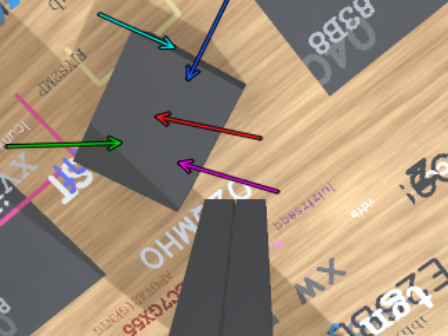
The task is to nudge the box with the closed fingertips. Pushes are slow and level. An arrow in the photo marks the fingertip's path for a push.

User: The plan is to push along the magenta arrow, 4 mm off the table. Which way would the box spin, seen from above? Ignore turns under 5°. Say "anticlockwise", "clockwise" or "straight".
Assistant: clockwise

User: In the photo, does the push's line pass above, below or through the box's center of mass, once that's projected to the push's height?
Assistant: Below it

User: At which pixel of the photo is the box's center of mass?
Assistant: [164, 120]

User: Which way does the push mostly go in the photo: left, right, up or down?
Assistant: left

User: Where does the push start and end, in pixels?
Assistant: From [277, 191] to [180, 163]
